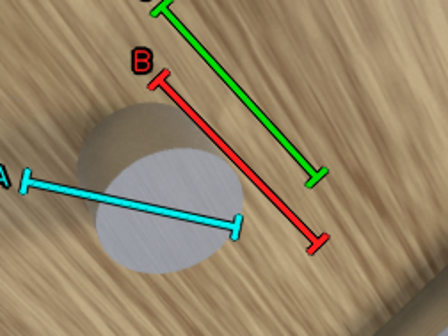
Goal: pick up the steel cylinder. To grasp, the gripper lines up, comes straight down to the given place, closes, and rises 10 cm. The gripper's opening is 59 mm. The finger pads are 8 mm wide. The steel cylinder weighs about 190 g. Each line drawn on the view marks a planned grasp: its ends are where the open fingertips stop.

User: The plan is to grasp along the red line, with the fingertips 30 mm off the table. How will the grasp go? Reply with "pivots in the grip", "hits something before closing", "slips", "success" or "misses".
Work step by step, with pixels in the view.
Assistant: Open fingertips: (158, 79) and (318, 243)
Way in: clear.
Between the pads: nothing. They close 3 mm short of it.
Answer: misses
